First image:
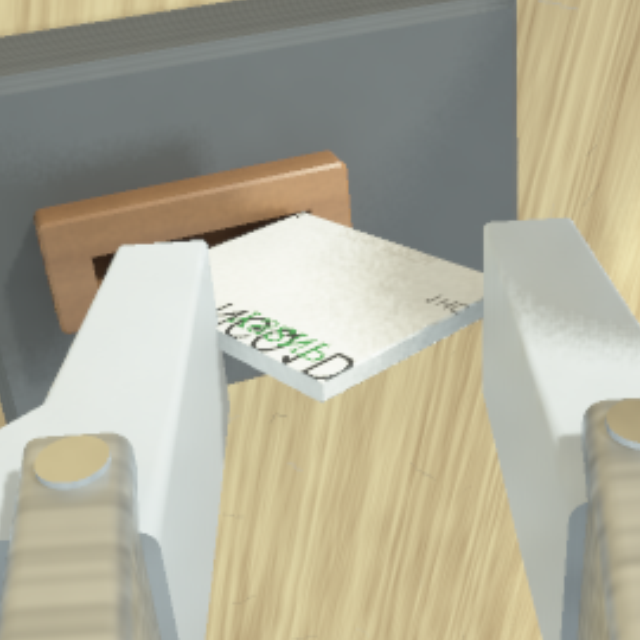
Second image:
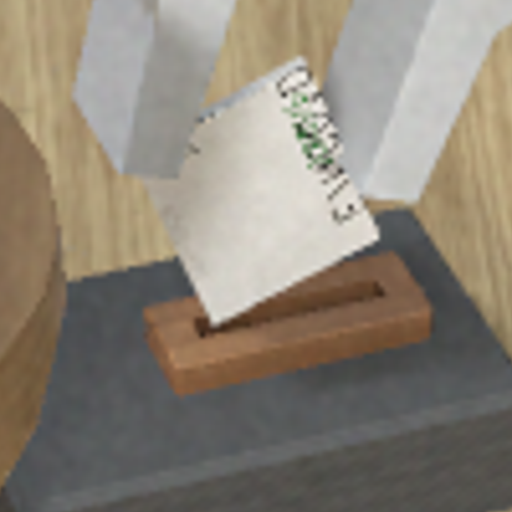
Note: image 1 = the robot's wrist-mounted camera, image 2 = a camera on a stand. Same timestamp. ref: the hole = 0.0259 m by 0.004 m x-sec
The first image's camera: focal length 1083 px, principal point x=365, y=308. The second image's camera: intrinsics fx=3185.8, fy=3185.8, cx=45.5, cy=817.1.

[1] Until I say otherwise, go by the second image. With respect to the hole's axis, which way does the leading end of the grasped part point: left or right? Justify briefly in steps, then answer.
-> Leading end at x=294, y=278
30 mm back along its center line: x=221, y=118
If it were straight, that would be at x=299, y=80
The difference has a component of 77.7 px left
At about 8.2 px/mm, that's 77.7 / 8.2 = 9.5 mm
Its tail end leans asin(9.5 / 30) = 18° that way, so its leading end points right
So: Right

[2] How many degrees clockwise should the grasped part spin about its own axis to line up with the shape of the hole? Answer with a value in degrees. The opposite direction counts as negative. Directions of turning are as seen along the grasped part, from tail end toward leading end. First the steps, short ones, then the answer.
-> Across its leading end, its midline runs from x=211, y=321 to x=377, y=234
Matched to the hole, that would run from x=212, y=322 to x=377, y=233
So it's rolled about 1° clockwise
So: -1

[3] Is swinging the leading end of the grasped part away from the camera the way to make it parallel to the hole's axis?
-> No

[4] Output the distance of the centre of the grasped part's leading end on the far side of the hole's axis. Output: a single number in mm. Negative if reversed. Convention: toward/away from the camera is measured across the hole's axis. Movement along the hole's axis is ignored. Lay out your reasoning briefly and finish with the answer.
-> The second image: leading end at x=294, y=278, hole at x=288, y=307
The first image: leading end at x=218, y=253, hole at x=207, y=248
Let g be the gap along the axis, d the offset away from the second image's camera, and s the offset to the right in the second image
s ≈ 0.7 mm
In the second image it looks 3.8 mm out along the axis: 0.79 g + 0.61 d = 3.8
In the first image it looks 0.8 mm across the axis (right is positive): -0.68 d - 0.74 s = 0.8
Solving: g = 6.3 mm, d = -1.9 mm
So: -1.9

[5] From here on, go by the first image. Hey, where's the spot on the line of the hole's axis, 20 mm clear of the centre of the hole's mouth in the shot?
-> x=255, y=324

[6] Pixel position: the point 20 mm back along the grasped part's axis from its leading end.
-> x=337, y=303

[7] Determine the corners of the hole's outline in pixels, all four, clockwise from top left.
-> x=91, y=257, x=311, y=209, x=314, y=239, x=98, y=289

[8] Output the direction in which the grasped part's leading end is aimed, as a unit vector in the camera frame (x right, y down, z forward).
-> [-0.67, -0.27, 0.69]

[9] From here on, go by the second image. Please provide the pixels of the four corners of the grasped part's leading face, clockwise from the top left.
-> x=209, y=316, x=374, y=229, x=380, y=239, x=214, y=326

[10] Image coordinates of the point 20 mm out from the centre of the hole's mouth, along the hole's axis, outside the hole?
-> x=291, y=181

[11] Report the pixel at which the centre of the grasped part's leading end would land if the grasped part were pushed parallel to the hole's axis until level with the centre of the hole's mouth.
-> x=293, y=316

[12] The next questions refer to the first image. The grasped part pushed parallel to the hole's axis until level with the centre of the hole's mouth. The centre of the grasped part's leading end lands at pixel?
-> x=205, y=232
